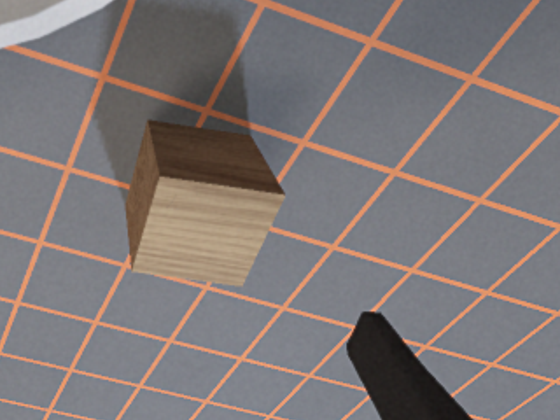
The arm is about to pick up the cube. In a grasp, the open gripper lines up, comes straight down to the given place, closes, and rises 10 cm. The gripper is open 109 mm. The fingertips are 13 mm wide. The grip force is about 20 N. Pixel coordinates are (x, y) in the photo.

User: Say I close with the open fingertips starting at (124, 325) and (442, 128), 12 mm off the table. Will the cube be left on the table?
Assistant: Yes
